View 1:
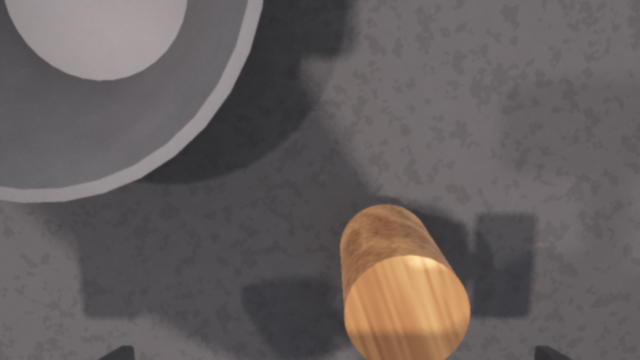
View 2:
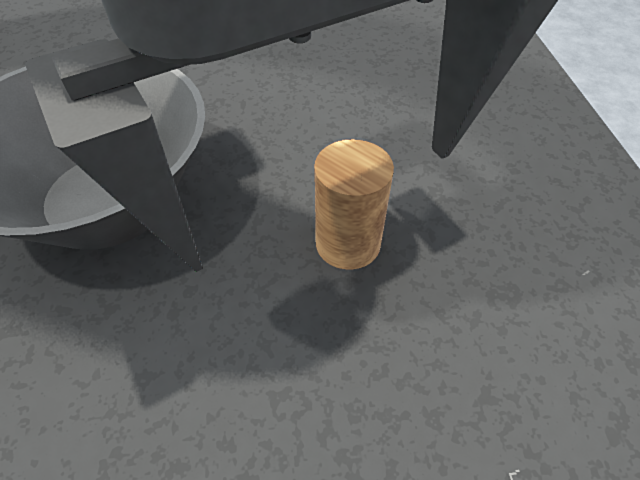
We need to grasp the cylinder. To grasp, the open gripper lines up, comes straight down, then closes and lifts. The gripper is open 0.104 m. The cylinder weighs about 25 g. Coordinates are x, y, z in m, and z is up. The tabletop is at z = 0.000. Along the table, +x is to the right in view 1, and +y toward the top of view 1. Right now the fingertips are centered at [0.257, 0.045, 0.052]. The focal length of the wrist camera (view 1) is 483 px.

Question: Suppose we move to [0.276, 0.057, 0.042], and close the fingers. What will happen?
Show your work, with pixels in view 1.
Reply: Open fingertips: [214, 299] and [595, 298]
Their height above the table: 0.042 m
Way in: clear.
The fingers overlap it by 0.009 m from their tips.
Width at the pads: 0.031 m
Once gripped, the pads press on it head-on.
Weight: about 25 g
Center of mass: [393, 275], 0.000 m horizontally from the middle of where it's gripped
The pads can hold that.
Answer: It's held firmly, and lifts cleanly.

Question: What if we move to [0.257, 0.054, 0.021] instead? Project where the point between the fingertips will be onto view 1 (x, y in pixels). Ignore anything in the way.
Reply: [333, 278]

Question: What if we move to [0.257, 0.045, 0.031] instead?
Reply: [332, 319]
